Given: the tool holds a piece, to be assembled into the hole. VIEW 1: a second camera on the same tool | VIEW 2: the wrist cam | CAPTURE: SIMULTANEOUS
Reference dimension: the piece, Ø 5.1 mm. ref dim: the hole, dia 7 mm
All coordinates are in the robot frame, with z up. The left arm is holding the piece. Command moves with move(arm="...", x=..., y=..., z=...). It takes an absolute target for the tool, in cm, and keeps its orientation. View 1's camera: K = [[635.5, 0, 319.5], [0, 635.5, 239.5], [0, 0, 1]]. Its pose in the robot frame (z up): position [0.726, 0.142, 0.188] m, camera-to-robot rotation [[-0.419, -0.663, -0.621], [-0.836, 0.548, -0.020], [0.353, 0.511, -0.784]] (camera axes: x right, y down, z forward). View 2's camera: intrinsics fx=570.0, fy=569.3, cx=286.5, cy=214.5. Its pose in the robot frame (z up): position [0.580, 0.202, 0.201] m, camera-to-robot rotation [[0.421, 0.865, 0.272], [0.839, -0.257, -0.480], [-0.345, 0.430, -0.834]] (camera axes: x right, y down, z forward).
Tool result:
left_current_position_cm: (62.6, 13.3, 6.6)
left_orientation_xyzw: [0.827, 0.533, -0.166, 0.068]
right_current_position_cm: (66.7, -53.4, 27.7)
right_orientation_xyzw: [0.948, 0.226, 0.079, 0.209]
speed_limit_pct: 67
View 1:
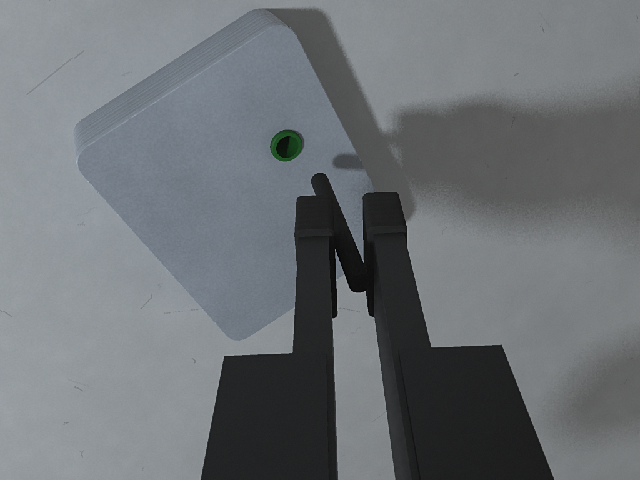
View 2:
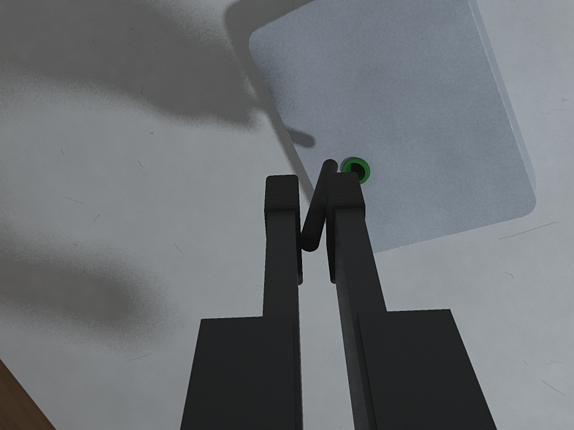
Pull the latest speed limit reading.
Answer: 67%

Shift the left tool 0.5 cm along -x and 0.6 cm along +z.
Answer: move(arm="left", x=62.1, y=13.3, z=7.2)

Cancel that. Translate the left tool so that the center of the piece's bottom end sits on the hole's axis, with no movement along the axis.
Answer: move(arm="left", x=63.4, y=13.5, z=6.6)
